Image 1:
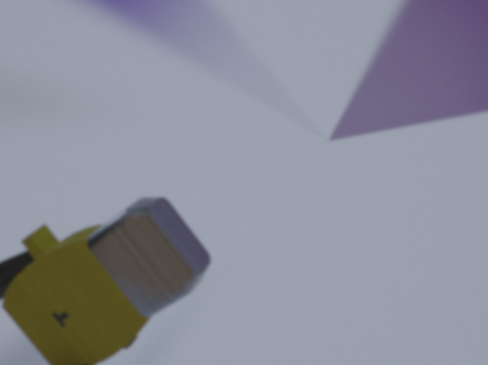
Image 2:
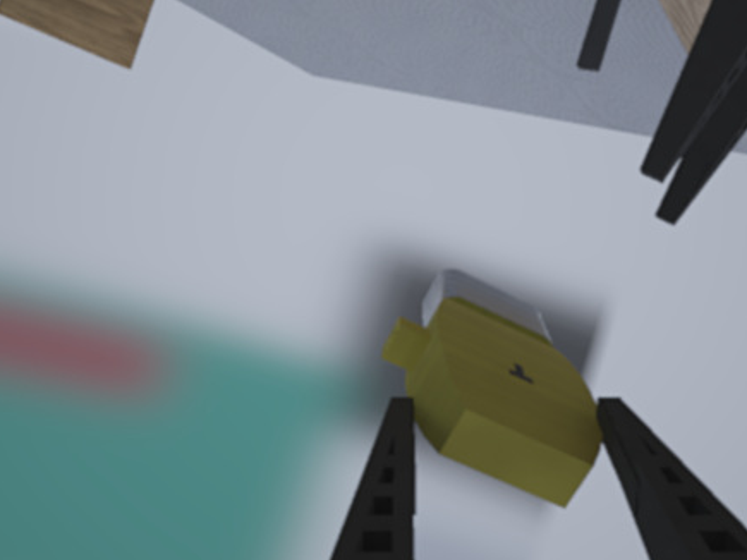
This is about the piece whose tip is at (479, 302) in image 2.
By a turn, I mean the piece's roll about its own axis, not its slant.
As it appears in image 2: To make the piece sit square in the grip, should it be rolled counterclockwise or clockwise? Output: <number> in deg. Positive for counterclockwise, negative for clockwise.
26.6

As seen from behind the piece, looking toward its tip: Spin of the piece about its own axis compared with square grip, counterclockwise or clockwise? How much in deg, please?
Clockwise, 26.6°
